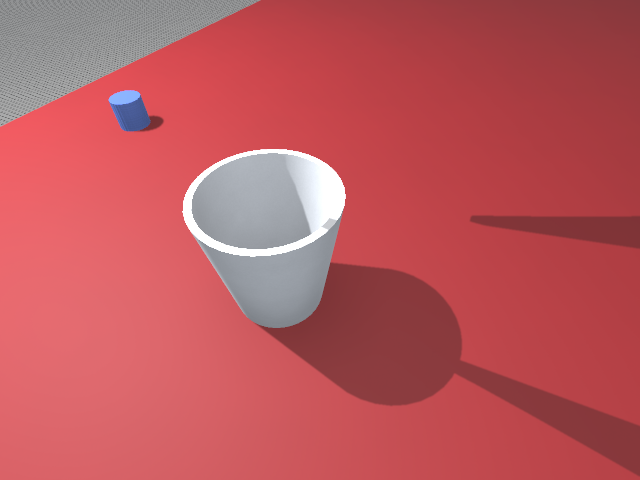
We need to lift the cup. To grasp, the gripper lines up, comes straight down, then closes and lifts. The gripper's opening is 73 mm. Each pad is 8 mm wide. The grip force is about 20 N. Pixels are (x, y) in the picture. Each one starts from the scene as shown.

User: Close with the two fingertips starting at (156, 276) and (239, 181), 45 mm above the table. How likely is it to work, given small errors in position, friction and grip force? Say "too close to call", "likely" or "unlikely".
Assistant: unlikely

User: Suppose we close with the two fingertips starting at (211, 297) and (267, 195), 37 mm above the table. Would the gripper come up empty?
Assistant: No
